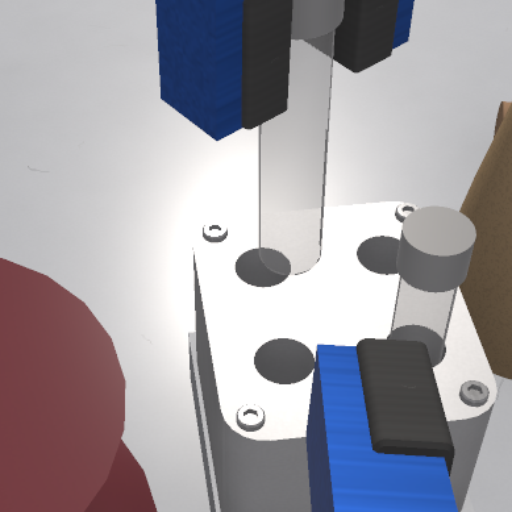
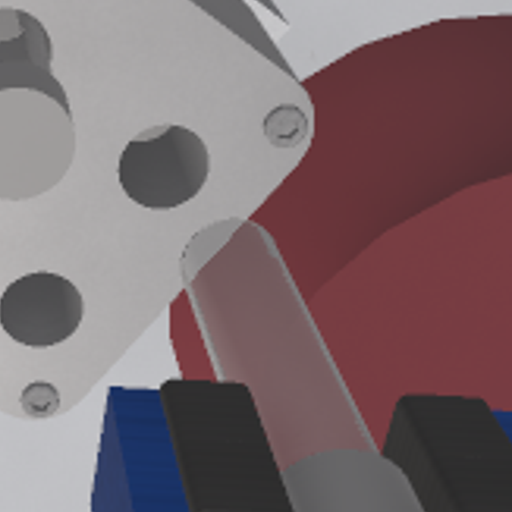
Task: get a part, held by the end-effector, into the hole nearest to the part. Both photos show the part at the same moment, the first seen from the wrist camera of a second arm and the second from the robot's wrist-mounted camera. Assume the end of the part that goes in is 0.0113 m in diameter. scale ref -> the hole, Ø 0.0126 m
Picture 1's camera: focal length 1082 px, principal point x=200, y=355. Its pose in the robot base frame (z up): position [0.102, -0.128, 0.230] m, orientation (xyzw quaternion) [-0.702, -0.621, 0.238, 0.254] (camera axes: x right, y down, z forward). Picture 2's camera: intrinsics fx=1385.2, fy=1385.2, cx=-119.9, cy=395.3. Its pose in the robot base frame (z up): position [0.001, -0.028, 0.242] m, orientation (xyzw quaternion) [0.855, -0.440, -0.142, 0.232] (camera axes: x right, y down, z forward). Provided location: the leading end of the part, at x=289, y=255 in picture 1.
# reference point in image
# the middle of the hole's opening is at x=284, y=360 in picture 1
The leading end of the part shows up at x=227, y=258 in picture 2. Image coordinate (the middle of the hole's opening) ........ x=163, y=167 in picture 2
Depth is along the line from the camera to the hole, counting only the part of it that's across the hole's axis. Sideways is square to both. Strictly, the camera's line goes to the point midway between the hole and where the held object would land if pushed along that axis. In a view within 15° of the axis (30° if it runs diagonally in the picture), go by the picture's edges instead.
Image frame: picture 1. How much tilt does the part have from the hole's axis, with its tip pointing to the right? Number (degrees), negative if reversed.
1.3

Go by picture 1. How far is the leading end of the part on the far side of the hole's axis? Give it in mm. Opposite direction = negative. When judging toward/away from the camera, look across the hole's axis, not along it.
-4

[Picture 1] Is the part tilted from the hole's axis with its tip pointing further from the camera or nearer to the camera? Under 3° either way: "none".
none
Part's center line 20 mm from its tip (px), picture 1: x=292, y=169
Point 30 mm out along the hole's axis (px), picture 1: x=290, y=256
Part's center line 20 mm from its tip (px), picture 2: x=263, y=343
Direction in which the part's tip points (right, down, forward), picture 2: [0.02, -0.53, 0.84]
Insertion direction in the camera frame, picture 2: [0.04, -0.52, 0.85]
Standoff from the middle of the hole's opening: 34 mm
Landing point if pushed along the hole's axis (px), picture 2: x=184, y=152
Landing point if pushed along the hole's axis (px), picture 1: x=282, y=373

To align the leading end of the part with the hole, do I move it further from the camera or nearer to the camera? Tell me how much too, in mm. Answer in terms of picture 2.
1 mm further

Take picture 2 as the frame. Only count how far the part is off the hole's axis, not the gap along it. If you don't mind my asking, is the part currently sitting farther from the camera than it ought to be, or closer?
closer
